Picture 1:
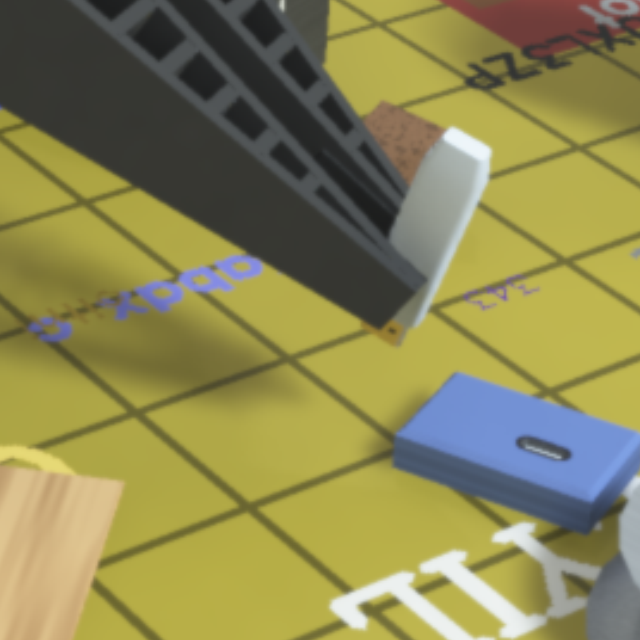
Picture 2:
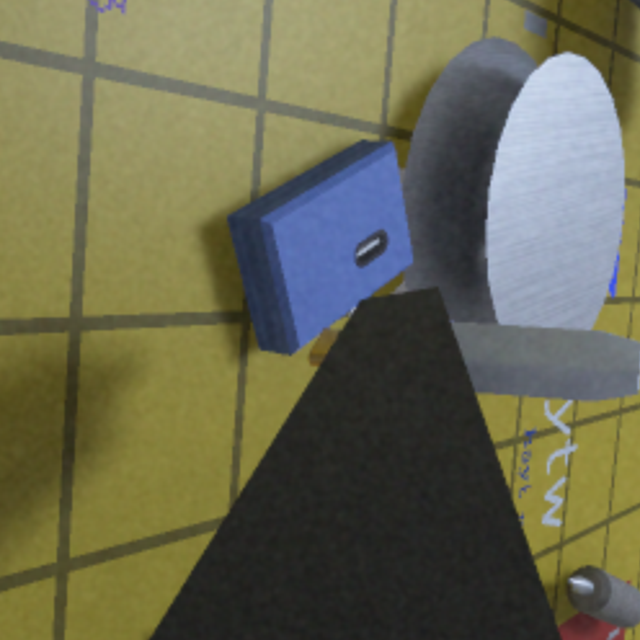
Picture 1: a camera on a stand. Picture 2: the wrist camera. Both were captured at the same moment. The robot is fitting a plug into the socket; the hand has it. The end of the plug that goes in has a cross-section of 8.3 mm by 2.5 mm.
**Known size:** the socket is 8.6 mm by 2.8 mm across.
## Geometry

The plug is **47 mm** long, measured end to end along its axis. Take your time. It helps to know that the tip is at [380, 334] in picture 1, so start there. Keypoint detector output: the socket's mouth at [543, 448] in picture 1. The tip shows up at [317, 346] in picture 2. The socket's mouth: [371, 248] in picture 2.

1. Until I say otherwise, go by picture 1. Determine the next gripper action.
Swing the plug's rear end 15° left and 12° away from the camera, pivoting on its tip. Twist it 4° clockwise, as seen from its rear end. Move the plug 31 mm right and 12 mm toward the camera. Then slide it straight in.
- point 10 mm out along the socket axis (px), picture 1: [549, 401]
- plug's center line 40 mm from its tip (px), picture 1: [452, 175]
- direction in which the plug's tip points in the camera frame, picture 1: [-0.28, 0.71, 0.65]
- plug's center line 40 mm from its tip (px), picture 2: [586, 364]
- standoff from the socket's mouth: 13 mm
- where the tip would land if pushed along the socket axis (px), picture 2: [254, 335]
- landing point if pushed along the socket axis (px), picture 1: [375, 393]

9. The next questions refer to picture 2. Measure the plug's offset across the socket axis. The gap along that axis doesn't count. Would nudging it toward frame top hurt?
No

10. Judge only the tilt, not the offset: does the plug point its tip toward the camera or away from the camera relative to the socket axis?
toward

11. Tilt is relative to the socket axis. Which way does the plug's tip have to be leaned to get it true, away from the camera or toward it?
Away
